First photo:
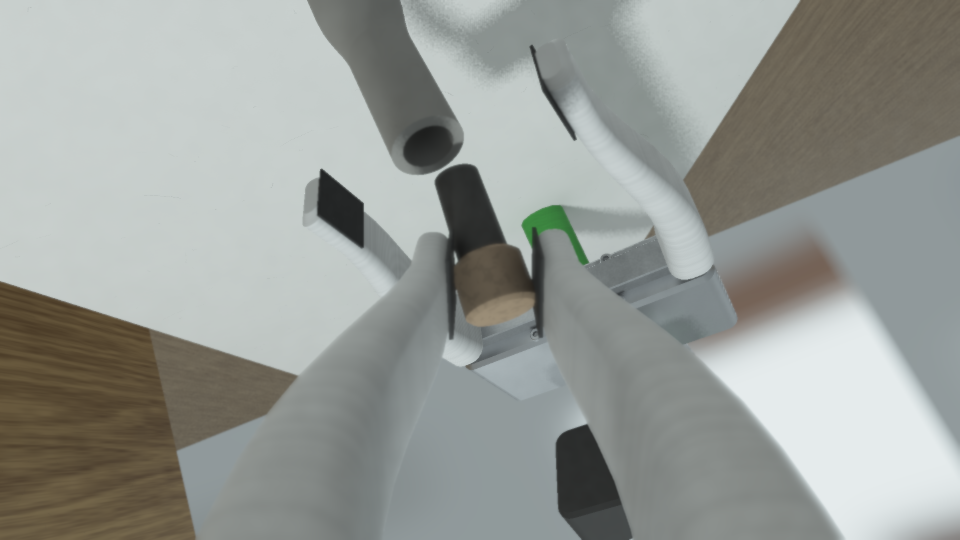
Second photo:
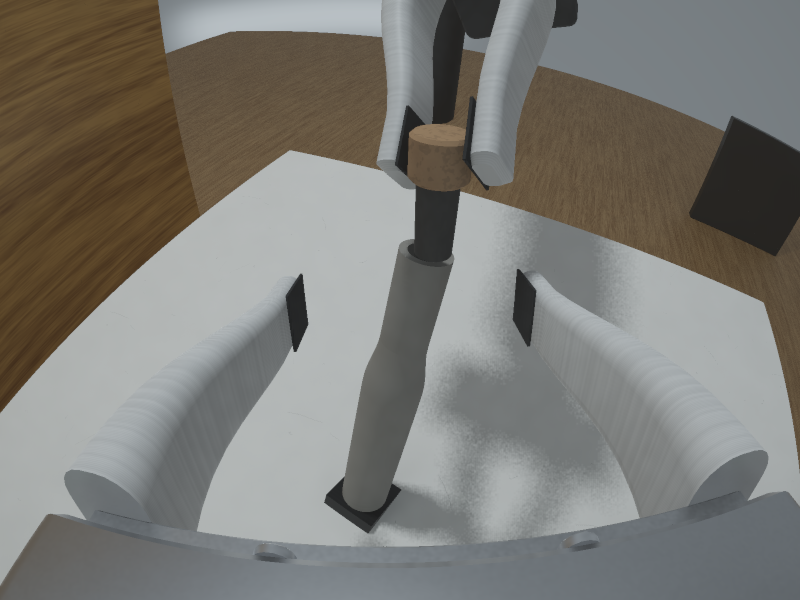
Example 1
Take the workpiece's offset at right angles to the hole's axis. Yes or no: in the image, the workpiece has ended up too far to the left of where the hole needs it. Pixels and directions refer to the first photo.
No
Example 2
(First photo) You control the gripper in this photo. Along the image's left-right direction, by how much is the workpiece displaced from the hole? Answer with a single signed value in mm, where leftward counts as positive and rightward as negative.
-2.6 mm
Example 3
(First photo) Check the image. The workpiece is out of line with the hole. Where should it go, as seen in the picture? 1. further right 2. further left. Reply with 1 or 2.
2
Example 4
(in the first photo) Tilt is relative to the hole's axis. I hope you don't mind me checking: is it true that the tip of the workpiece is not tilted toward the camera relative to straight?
No
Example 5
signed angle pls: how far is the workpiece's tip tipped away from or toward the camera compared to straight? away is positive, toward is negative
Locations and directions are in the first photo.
-8°
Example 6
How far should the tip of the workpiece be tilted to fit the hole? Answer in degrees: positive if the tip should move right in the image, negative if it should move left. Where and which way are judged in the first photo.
-7°
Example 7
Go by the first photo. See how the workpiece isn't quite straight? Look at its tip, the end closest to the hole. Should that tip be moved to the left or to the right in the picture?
Left
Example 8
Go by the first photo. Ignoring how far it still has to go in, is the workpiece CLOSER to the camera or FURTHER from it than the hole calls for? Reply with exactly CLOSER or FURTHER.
FURTHER
